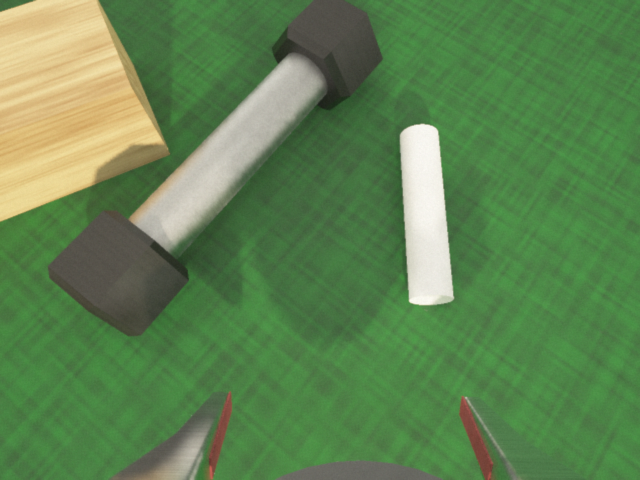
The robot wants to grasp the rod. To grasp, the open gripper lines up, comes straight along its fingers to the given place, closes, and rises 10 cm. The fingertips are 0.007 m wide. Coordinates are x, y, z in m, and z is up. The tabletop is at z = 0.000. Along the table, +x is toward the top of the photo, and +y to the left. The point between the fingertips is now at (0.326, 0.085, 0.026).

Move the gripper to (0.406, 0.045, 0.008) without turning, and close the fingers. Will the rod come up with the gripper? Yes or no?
Yes
